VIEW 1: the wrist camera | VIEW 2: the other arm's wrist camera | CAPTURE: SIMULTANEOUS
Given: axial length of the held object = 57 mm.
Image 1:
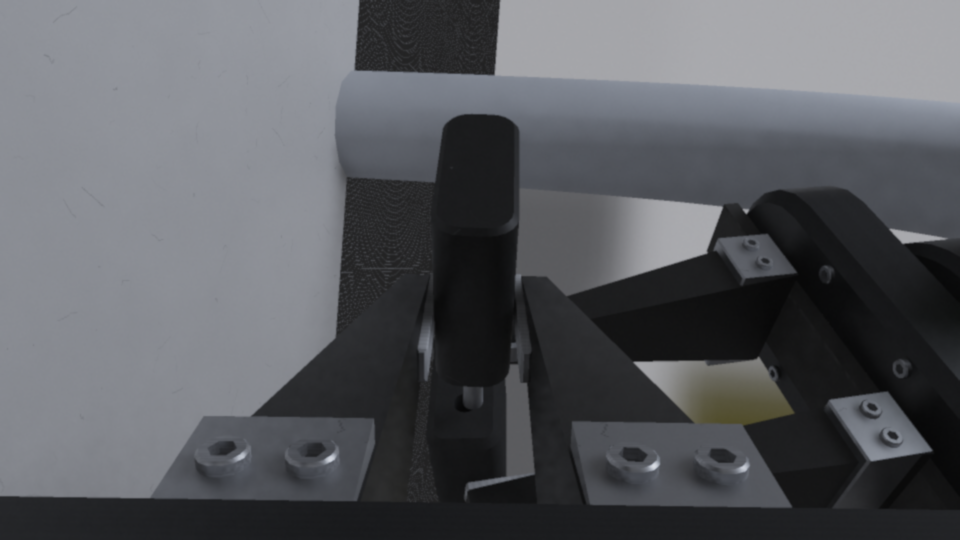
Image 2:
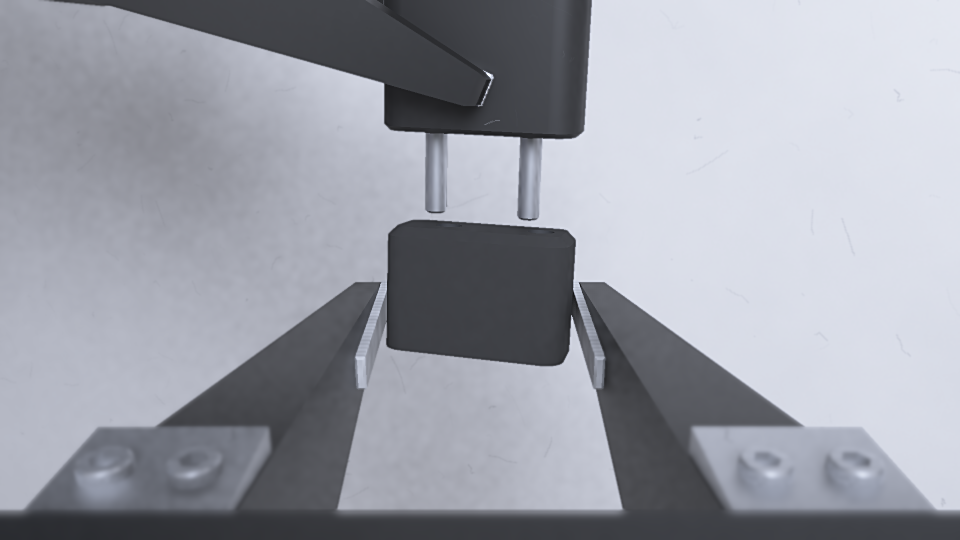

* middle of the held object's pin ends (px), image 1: (474, 370)
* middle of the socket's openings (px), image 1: (466, 370)
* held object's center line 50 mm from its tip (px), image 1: (477, 196)
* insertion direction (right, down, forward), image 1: [0.07, 0.74, 0.67]
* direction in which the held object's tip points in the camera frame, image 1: [-0.02, 0.75, 0.67]
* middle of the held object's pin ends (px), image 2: (481, 215)
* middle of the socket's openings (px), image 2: (494, 228)
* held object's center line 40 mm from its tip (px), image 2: (486, 3)
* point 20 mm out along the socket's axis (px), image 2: (498, 127)
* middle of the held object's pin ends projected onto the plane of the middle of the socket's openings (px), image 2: (480, 229)
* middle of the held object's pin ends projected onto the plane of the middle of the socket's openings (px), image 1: (475, 378)
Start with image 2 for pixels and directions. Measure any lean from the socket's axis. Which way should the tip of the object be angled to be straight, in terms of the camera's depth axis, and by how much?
Toward the camera, 5°
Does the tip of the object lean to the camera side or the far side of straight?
It leans to the far side, by 5°.
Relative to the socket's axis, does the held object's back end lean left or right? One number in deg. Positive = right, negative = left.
-1
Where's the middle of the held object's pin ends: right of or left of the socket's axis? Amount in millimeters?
left, 3 mm
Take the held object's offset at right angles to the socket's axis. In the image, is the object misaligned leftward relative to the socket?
Yes
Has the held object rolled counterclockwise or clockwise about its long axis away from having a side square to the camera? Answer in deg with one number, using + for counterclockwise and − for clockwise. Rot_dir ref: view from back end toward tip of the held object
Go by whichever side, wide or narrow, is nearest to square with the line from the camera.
-15
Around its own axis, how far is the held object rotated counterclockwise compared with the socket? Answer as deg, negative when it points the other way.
-1
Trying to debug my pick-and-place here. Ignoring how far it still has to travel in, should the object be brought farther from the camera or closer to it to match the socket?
Farther
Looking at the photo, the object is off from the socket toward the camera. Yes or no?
Yes
